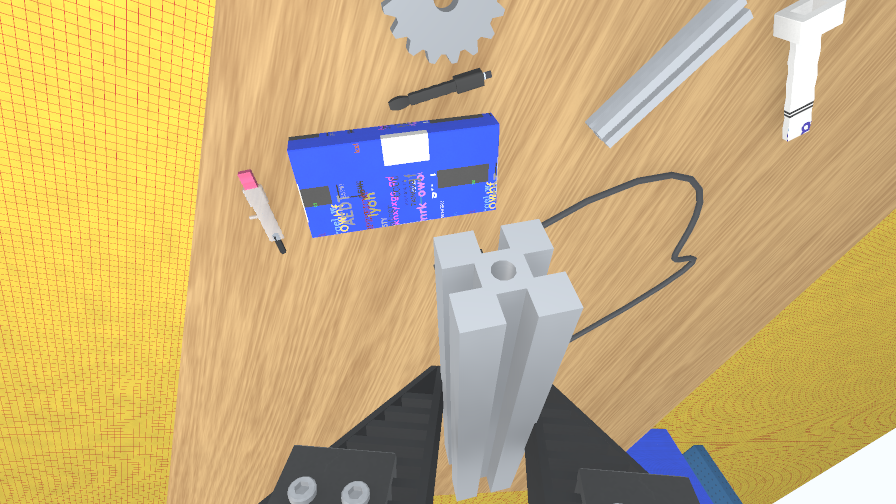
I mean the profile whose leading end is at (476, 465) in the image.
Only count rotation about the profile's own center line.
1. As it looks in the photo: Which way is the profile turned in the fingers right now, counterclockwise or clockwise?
counterclockwise

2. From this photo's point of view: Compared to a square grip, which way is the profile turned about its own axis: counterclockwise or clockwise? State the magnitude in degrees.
17° counterclockwise

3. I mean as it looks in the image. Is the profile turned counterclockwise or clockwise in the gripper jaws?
counterclockwise

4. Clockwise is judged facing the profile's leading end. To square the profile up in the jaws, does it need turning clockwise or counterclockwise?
counterclockwise
